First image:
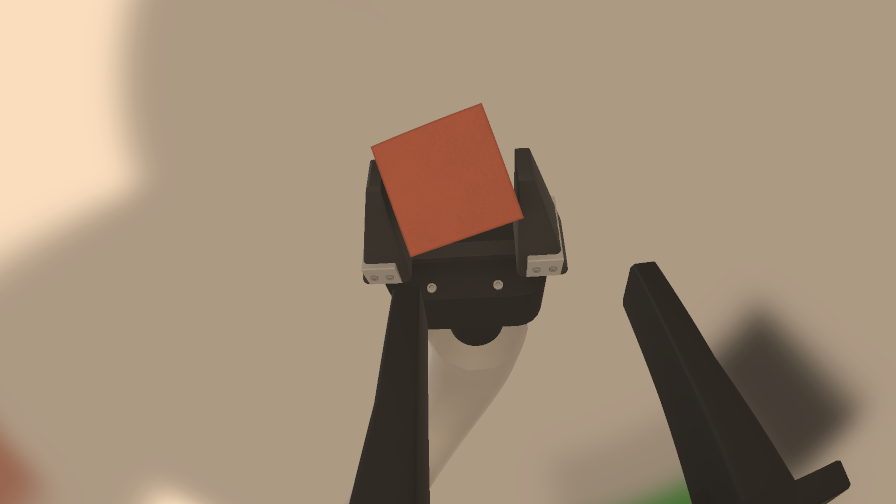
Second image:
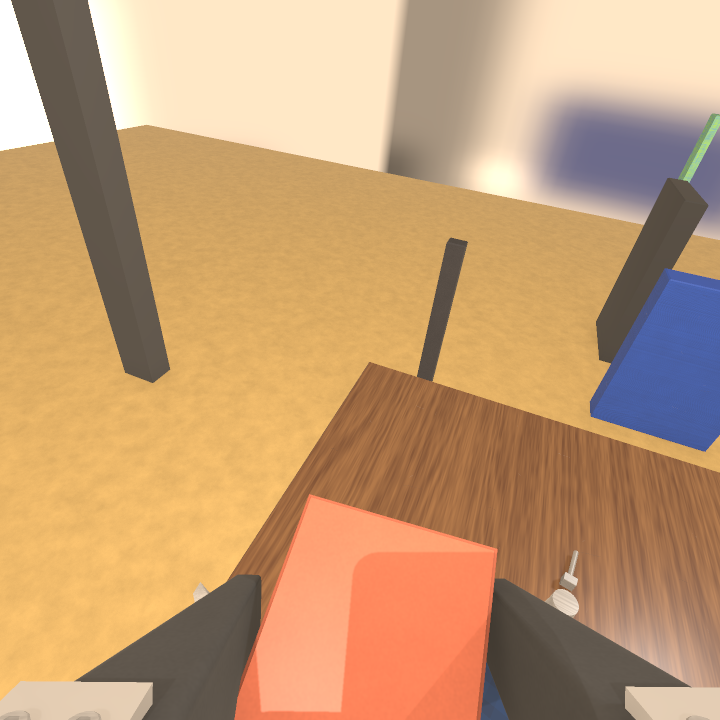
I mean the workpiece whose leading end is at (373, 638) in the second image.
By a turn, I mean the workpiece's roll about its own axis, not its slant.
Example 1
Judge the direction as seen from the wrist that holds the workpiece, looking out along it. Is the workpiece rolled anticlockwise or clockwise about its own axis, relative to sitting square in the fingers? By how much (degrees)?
Clockwise, 16°

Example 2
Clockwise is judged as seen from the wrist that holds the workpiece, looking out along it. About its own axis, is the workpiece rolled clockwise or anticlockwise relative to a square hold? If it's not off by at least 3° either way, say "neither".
Clockwise

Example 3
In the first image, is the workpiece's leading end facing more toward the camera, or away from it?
Toward

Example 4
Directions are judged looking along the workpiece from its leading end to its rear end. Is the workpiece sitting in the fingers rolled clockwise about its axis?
No

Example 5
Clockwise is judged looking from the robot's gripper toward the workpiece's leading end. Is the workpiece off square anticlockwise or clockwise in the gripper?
Clockwise
